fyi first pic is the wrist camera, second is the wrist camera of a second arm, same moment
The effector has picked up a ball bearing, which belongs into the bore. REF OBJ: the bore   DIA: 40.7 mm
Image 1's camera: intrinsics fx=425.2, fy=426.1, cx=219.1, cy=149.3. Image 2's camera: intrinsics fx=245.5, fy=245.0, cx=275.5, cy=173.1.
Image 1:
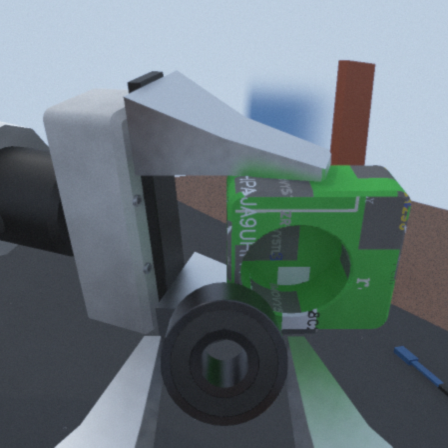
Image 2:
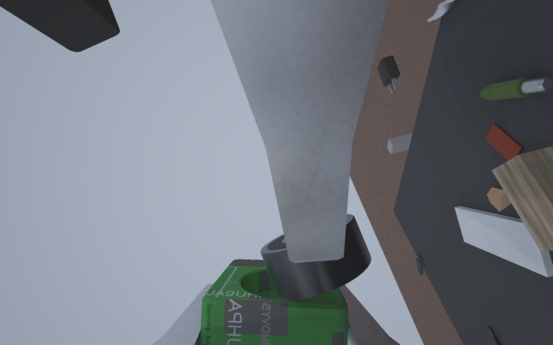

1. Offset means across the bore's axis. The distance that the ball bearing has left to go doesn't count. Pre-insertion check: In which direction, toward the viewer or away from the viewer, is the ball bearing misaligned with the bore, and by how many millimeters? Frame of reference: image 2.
Toward the viewer, 25.9 mm
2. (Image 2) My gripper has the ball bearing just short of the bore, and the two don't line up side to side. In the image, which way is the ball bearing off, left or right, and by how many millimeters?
Right, 18.2 mm
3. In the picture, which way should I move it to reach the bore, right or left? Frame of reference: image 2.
left
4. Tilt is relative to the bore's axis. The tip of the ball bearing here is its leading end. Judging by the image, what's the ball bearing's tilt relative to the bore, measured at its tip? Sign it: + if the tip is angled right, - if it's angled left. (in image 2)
23°
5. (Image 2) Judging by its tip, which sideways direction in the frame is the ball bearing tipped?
Right
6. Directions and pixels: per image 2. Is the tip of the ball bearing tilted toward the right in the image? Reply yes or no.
yes
